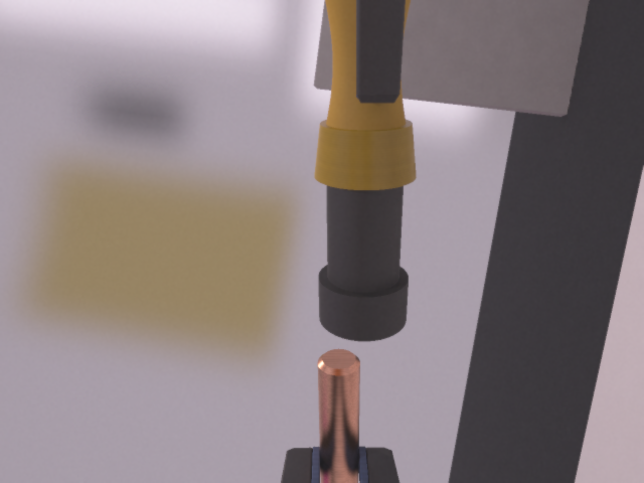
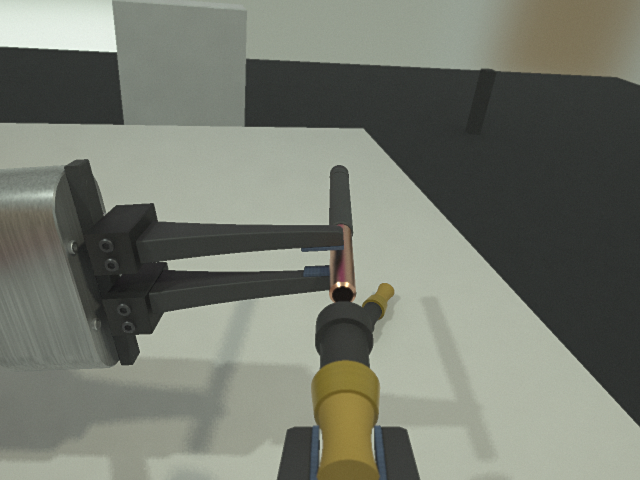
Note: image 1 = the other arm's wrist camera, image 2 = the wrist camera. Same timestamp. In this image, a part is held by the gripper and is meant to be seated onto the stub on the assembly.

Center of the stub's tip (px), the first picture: (338, 358)
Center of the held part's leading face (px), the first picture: (362, 317)
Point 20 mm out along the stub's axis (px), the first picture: (338, 277)
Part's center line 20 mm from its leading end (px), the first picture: (363, 230)
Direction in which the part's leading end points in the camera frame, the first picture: [0.02, 0.92, 0.39]
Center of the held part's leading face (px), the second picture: (343, 324)
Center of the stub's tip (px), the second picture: (342, 295)
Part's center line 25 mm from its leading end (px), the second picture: (345, 373)
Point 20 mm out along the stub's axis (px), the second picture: (343, 328)
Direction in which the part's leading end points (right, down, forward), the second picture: [0.03, -0.42, 0.91]
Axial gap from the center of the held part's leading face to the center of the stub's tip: 10.5 mm
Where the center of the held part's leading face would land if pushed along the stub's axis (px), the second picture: (343, 307)
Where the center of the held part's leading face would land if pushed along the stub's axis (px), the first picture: (361, 358)
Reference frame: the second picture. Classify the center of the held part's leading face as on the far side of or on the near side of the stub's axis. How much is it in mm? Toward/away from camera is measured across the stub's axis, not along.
5.1 mm to the far side
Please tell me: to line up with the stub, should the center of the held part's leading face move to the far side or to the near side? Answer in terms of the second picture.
Near side
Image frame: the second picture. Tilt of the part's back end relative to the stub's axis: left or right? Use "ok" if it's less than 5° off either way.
ok
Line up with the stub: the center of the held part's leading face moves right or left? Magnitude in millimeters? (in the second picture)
0.0 mm
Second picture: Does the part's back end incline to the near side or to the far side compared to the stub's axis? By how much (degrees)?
0°
